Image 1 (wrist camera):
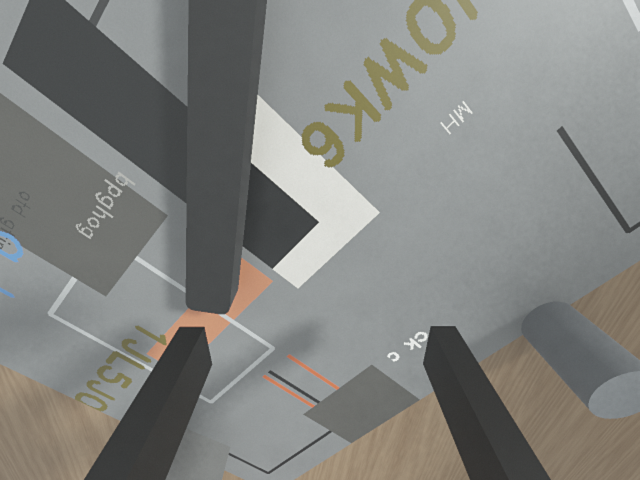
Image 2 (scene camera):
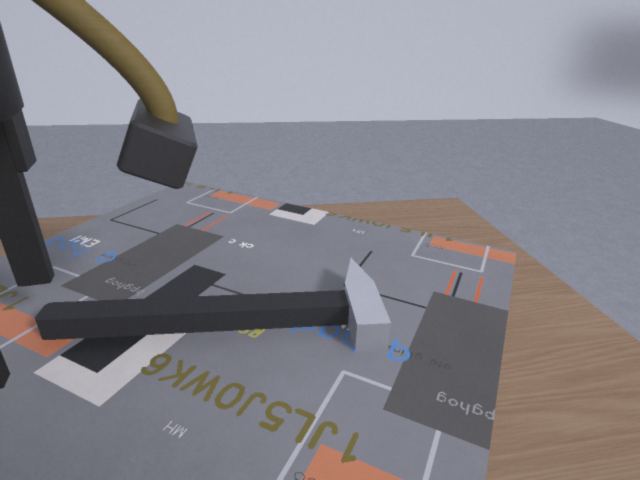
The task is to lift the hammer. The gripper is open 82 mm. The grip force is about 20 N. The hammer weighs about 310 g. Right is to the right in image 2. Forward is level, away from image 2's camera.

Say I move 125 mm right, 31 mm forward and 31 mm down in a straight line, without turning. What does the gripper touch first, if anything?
The hammer
